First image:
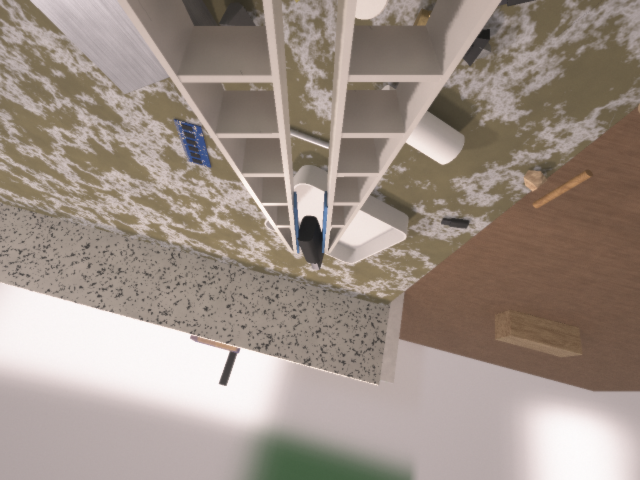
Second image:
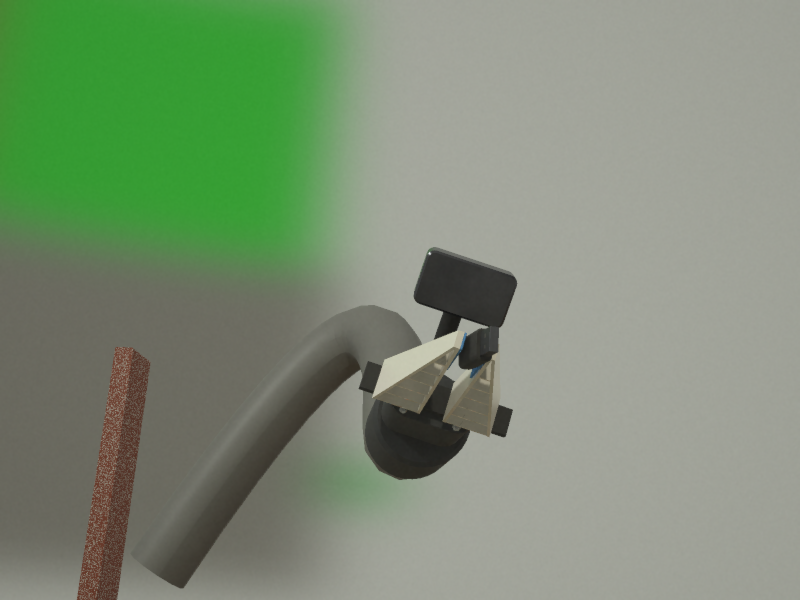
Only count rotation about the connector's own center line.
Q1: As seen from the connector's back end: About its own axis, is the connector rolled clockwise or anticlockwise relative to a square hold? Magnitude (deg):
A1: Clockwise, 14 degrees
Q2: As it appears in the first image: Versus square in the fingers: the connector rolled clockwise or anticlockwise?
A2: Clockwise
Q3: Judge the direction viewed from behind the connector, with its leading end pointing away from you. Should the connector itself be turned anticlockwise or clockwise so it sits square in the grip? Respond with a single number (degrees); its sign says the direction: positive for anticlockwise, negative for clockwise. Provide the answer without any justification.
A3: 14
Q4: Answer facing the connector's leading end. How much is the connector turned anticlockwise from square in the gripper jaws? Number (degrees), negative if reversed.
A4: 14
